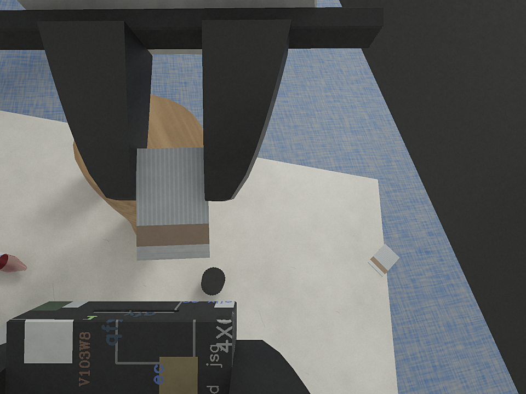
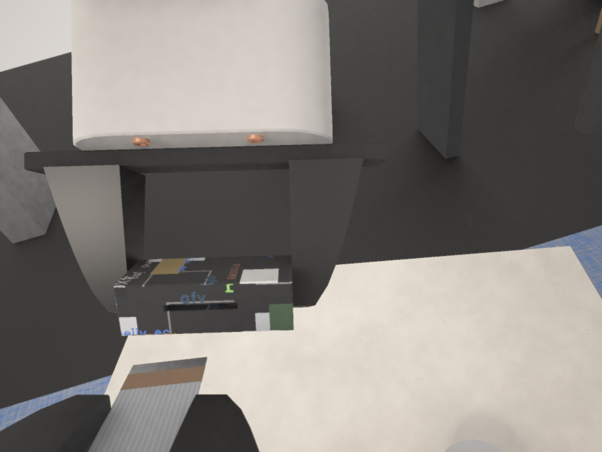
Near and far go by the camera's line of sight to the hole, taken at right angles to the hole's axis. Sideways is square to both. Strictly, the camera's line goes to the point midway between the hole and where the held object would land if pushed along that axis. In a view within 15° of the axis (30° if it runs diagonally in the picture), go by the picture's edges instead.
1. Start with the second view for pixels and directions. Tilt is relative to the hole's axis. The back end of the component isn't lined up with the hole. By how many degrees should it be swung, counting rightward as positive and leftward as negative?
-3°

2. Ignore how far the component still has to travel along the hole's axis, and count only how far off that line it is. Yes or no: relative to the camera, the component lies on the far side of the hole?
Yes

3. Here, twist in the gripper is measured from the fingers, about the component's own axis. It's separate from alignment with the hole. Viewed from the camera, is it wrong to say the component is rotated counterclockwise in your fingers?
No

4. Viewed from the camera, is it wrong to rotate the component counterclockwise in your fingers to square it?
Yes

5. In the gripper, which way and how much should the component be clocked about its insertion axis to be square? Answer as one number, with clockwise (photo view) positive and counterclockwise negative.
6°

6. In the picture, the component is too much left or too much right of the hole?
Too much left

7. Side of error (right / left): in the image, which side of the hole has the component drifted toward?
Left

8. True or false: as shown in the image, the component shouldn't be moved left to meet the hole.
True

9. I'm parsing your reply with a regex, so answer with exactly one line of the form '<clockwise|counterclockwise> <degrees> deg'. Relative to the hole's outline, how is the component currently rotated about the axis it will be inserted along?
counterclockwise 4 deg
